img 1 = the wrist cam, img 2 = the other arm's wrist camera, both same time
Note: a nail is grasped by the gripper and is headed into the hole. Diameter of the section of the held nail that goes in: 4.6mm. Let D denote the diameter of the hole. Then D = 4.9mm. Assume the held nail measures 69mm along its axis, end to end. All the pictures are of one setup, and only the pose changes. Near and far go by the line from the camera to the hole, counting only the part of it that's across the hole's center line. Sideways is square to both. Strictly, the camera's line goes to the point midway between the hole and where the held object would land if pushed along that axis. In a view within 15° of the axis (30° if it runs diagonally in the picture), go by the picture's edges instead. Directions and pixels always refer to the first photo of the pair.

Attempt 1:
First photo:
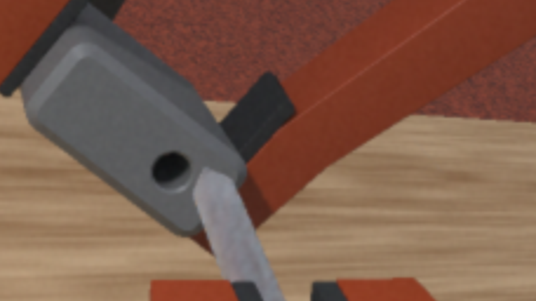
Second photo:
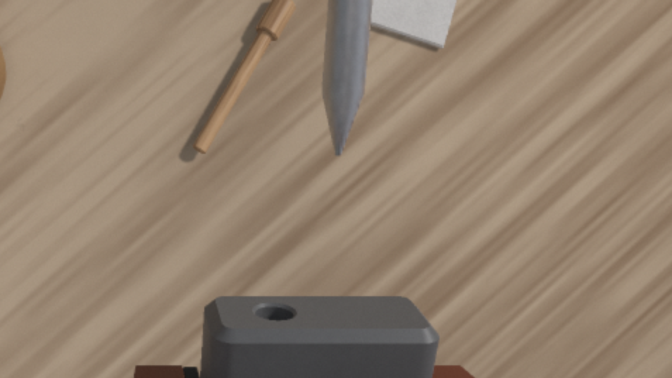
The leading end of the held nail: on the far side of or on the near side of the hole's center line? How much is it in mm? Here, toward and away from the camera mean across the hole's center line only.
6.0 mm to the near side
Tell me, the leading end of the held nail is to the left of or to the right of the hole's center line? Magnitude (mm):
3.5 mm right
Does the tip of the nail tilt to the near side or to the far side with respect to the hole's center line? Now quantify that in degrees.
3° to the near side

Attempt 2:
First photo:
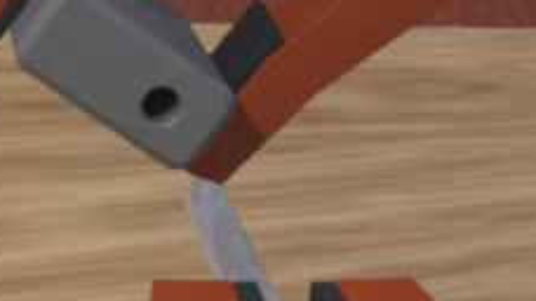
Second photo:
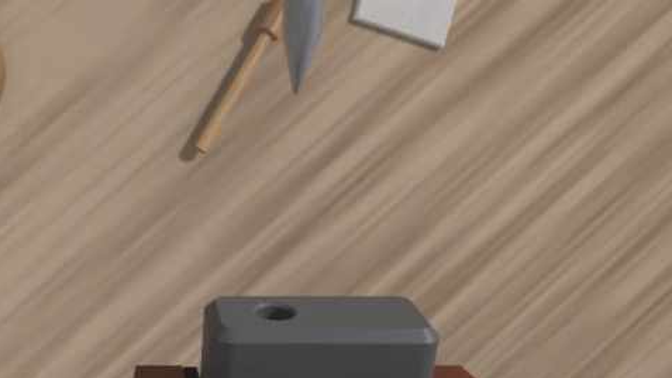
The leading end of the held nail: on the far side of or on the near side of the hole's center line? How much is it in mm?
0.0 mm
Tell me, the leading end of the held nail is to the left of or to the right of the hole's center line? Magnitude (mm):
0.0 mm
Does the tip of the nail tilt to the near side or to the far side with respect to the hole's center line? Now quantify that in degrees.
0°

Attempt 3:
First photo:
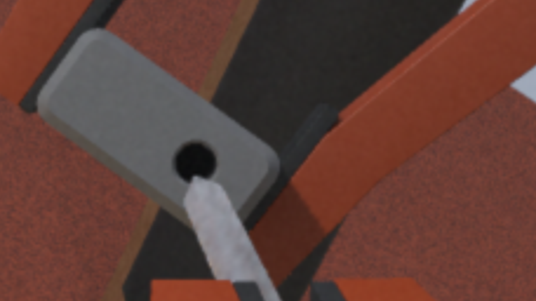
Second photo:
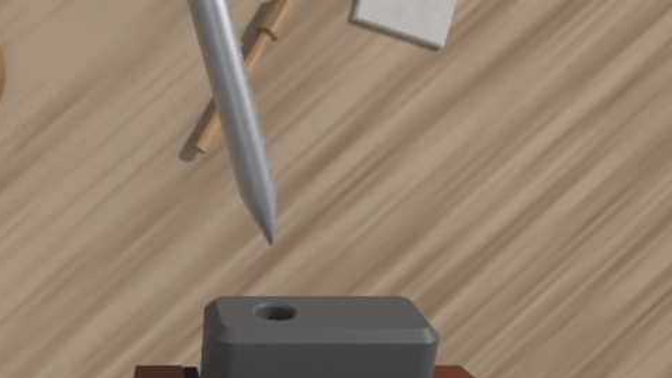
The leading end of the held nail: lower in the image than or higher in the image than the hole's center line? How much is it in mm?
1.6 mm lower
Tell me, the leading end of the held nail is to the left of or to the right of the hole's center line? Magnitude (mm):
0.2 mm left
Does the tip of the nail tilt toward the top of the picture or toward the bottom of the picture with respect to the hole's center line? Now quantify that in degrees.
18° up

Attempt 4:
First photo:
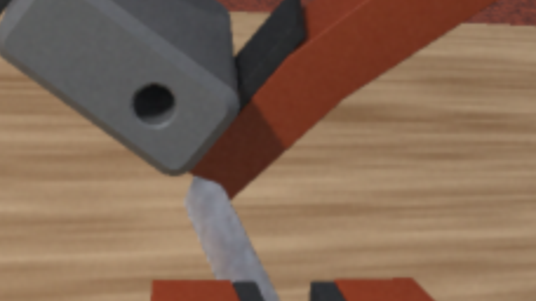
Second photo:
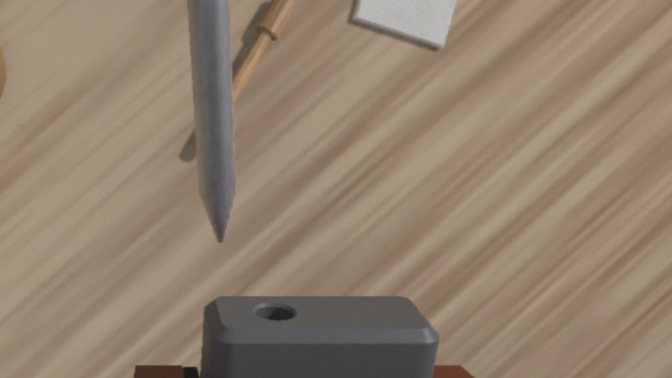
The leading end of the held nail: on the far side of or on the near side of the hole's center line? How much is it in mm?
5.8 mm to the far side
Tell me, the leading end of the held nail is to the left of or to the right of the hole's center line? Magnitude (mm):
4.9 mm right
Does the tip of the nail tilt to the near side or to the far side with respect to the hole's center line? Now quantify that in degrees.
0°
